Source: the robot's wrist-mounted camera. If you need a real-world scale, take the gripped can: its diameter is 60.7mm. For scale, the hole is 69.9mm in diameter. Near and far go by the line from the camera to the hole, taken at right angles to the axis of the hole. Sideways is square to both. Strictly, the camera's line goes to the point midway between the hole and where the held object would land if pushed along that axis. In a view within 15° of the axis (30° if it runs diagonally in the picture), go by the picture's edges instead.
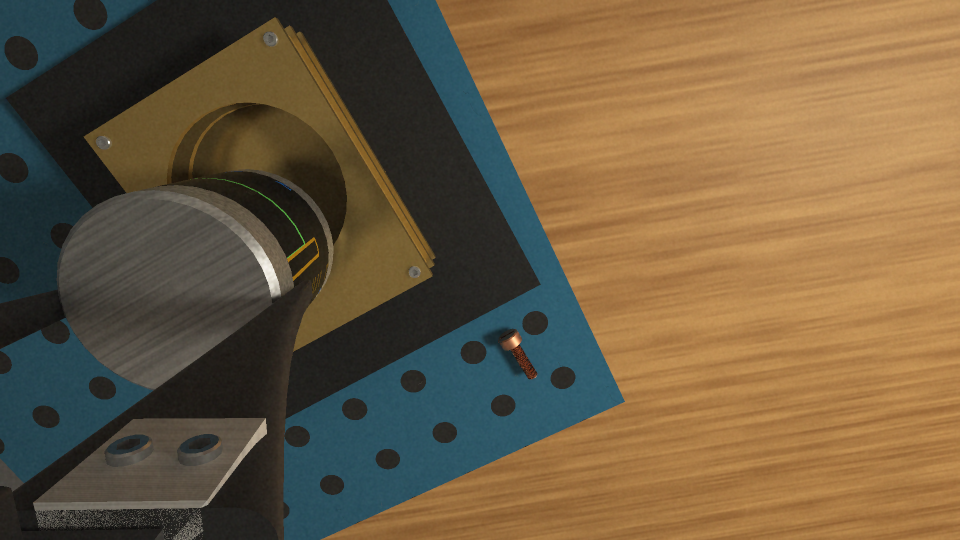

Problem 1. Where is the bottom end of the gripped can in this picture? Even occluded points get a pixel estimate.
[258, 245]
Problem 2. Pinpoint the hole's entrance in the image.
[258, 194]
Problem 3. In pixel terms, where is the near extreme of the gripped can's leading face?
[319, 215]
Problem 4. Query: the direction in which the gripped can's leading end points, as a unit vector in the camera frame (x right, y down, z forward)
[-0.04, -0.28, 0.96]
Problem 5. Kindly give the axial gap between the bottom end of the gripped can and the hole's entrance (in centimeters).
0.39
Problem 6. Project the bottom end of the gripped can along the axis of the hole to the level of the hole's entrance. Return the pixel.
[261, 243]
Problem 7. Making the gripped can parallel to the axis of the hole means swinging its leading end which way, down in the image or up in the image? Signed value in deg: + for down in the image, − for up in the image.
0
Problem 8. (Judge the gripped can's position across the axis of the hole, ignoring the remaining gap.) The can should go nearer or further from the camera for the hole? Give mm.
Nearer, 9.3 mm.
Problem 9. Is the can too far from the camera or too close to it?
Too far from the camera, by 9.3 mm.
